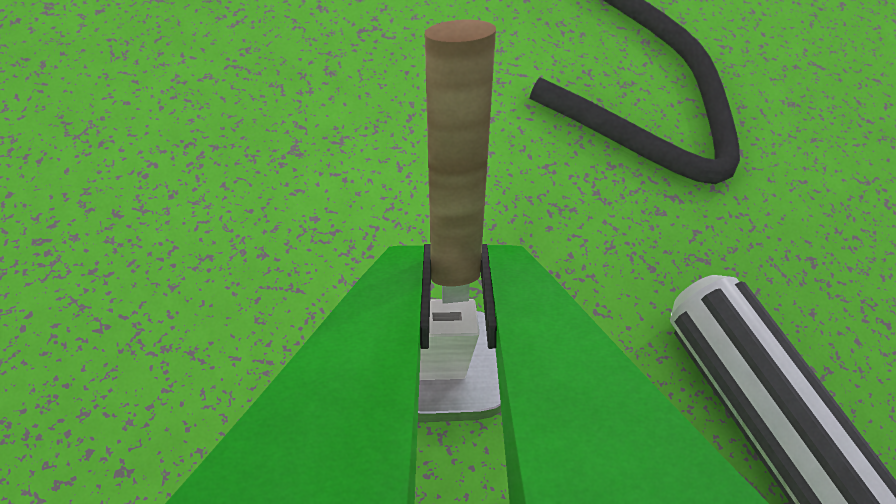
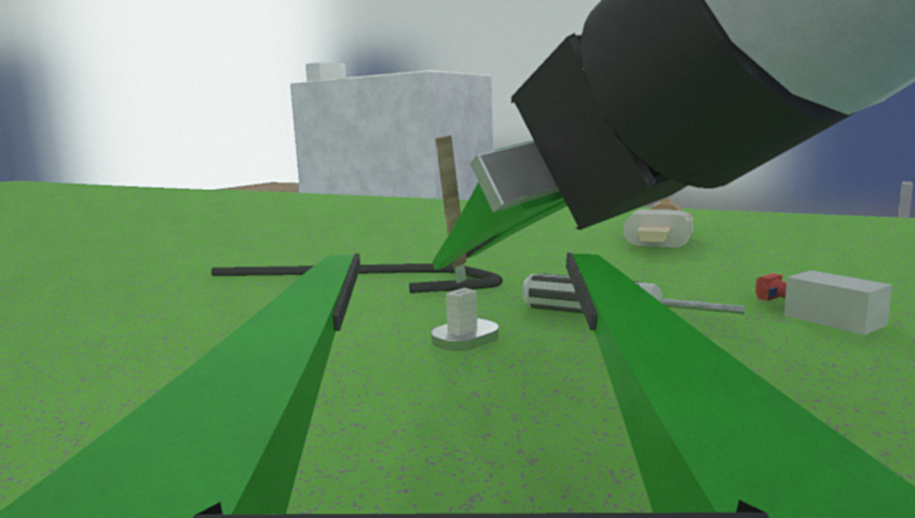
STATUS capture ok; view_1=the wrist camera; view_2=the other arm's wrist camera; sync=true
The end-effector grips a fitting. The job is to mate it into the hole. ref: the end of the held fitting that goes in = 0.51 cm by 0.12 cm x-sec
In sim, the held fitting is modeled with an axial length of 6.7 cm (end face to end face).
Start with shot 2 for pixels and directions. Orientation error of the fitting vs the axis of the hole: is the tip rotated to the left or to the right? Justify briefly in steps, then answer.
Tip at (461, 281)
50 mm back along its center line: (448, 175)
If it were straight, that would be at (457, 173)
The difference has a component of 9.3 px to the left
At about 2.24 px/mm, that's 9.3 / 2.24 = 4.2 mm
Its rear end leans asin(4.2 / 50) = 5° that way, so its tip points to the right
So: Right

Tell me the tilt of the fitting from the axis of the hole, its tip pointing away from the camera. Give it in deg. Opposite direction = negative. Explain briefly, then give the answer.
If it were straight, the fitting would be seen about 76° from end-on
It's seen about 70° from end-on
Its rear end leans 76 - 70 = 6° nearer to the camera, so its tip points further from the camera
So: +6

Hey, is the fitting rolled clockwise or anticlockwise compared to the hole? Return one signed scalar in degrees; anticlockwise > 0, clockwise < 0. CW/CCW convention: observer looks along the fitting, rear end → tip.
+1

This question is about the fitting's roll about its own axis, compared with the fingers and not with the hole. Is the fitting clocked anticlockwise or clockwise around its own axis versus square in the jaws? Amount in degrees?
6° anticlockwise

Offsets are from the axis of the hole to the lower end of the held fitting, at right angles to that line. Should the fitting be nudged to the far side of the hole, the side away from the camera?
No
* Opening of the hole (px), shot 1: (447, 316)
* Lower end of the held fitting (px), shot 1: (455, 299)
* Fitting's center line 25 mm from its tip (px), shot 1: (456, 224)
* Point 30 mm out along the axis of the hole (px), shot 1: (470, 224)
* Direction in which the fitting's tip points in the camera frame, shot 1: [0.00, 0.55, 0.83]
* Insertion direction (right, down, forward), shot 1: [-0.13, 0.58, 0.81]
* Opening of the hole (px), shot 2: (461, 292)
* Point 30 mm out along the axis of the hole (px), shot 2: (458, 228)
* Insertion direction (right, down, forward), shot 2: [0.04, 0.98, 0.21]
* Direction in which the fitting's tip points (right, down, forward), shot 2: [0.12, 0.94, 0.31]
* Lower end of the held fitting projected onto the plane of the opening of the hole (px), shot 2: (461, 291)
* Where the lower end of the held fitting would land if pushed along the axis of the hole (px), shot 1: (451, 313)

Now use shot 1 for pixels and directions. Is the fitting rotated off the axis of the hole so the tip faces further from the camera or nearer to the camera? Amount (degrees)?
3° further

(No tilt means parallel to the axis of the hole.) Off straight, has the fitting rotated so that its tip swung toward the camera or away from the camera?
Away from the camera
